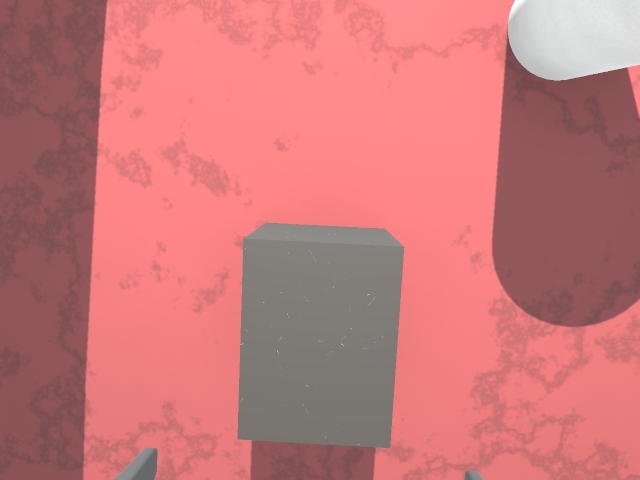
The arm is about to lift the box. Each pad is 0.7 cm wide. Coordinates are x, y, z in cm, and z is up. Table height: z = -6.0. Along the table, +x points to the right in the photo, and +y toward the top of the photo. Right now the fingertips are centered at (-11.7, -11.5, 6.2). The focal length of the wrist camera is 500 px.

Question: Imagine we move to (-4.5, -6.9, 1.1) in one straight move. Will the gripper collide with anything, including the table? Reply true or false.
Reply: false
